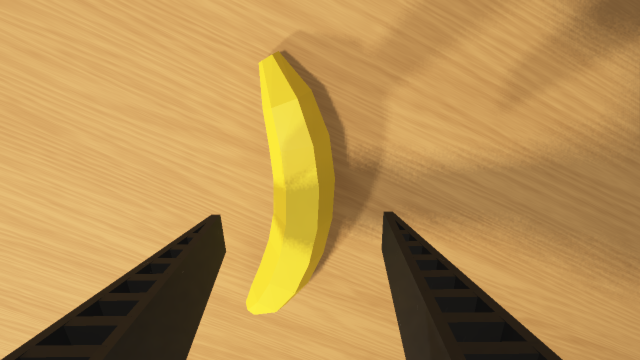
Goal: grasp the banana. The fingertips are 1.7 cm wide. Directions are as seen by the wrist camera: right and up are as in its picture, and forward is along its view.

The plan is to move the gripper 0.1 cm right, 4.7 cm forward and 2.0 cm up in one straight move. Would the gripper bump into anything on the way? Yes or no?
Yes
